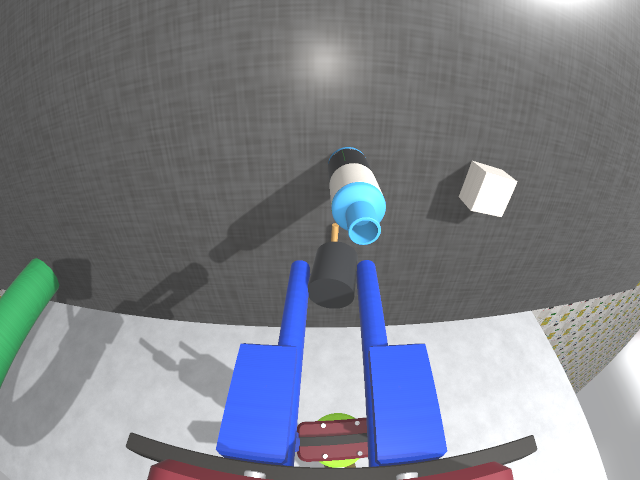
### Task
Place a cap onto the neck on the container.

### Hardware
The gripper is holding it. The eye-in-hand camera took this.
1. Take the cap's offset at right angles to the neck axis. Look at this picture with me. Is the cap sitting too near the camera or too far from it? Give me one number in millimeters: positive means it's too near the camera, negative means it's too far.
-7.8 mm
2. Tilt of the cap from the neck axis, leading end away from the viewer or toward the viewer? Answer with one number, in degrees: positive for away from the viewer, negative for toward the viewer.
-4
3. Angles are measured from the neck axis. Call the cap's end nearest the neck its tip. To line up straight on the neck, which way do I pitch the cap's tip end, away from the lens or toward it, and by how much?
Away from the lens, 4°
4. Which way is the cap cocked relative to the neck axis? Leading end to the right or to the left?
Right
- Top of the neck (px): (364, 231)
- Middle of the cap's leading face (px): (336, 257)
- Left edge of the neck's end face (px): (348, 234)
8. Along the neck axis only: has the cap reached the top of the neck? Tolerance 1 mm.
No
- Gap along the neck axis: 5.7 mm
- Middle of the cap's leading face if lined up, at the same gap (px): (366, 238)
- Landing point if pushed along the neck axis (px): (336, 249)
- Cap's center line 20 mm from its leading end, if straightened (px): (339, 286)
